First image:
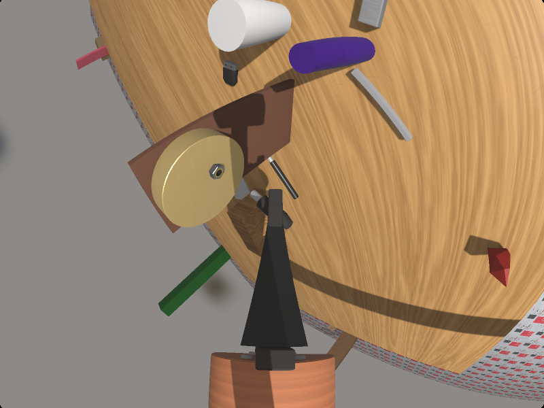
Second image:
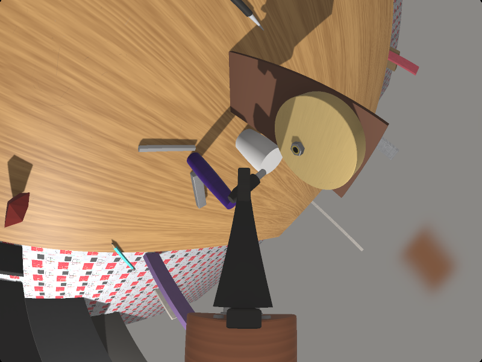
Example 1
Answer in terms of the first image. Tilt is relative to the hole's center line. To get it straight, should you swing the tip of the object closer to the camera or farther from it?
closer
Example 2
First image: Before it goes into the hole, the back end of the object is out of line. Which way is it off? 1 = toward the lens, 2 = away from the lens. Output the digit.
1
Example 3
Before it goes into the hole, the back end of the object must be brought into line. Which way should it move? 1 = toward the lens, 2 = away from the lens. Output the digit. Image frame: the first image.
2
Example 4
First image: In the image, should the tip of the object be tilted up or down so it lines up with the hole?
down
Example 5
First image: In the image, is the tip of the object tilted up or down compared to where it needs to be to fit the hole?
up
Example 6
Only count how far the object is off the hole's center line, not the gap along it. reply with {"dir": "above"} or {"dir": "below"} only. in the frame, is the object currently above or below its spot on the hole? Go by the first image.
{"dir": "above"}
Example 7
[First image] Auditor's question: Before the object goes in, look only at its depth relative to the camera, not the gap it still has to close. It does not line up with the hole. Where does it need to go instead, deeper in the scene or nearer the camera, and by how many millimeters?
Deeper in the scene, 2.4 mm
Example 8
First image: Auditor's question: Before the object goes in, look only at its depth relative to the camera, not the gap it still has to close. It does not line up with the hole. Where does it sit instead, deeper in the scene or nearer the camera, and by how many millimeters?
Nearer the camera, 2.4 mm
